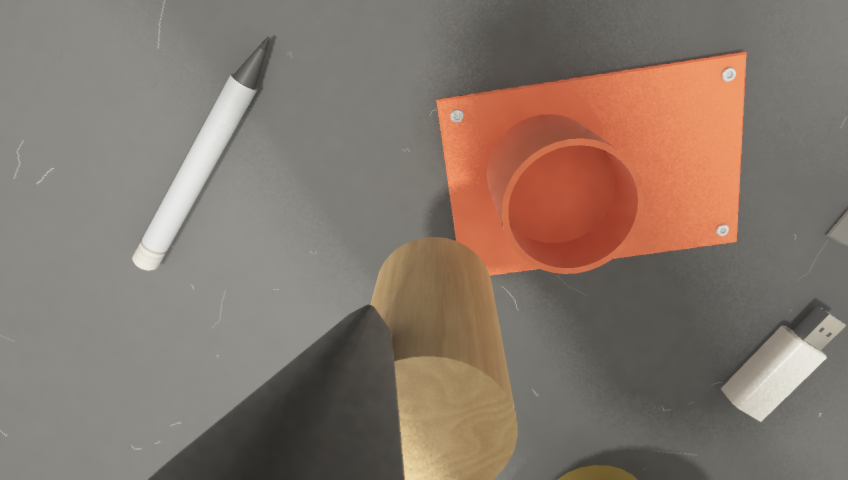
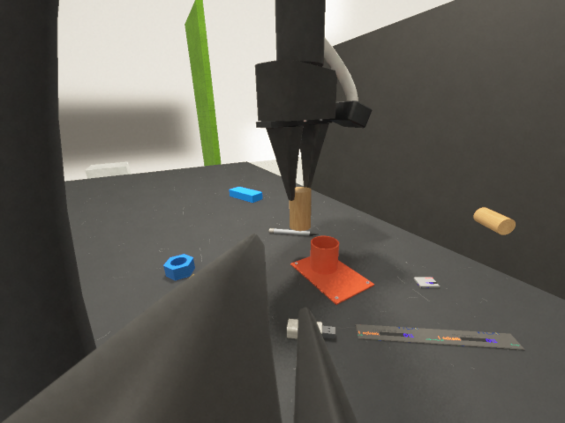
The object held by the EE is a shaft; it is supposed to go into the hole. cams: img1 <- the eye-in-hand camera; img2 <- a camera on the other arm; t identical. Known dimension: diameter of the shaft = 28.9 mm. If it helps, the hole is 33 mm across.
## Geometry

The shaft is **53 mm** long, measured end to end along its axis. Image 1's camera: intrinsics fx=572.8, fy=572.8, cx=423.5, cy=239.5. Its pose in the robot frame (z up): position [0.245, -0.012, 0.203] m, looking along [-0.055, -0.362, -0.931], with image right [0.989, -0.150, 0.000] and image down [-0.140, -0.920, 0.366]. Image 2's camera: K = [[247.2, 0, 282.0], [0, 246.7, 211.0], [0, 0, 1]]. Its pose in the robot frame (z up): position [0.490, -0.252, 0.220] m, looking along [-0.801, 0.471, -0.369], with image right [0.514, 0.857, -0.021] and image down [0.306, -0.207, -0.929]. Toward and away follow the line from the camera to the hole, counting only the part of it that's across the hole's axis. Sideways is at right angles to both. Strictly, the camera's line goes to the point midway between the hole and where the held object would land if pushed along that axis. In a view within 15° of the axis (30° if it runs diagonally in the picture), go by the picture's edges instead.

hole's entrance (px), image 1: [572, 209]
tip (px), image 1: [433, 291]
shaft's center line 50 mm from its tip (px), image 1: [429, 422]
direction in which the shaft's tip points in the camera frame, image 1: [0.03, -0.36, 0.93]
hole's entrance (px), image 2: [324, 242]
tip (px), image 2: [300, 226]
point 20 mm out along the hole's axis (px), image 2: [325, 228]
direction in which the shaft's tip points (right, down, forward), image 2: [0.02, 0.94, 0.34]
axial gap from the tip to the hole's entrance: 10 mm
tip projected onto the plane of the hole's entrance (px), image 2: [300, 233]
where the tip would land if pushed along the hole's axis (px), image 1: [433, 273]
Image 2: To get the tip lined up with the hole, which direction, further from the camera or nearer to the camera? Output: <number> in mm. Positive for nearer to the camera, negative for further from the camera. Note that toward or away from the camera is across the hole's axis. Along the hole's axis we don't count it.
22
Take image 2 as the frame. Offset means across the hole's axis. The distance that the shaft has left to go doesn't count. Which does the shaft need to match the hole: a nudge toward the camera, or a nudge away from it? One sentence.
It needs a nudge toward the camera.
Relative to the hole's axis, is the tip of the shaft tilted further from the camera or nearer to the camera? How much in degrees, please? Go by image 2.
nearer, 2 degrees
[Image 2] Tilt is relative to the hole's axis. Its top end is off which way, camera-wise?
Away from the camera.
